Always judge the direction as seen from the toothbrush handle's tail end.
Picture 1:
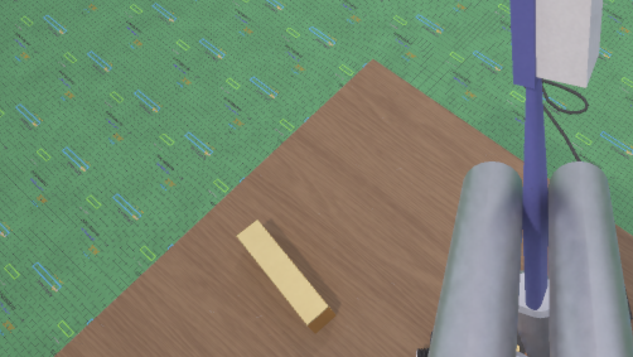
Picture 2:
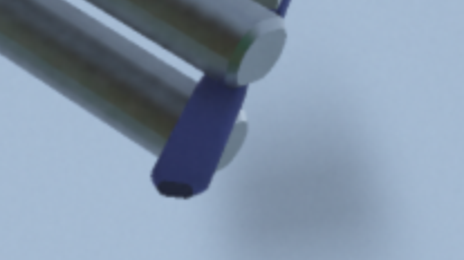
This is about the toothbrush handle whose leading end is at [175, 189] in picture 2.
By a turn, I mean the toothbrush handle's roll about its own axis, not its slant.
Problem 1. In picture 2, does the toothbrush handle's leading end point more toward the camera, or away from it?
toward
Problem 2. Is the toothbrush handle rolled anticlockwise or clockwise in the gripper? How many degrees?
clockwise, 17°
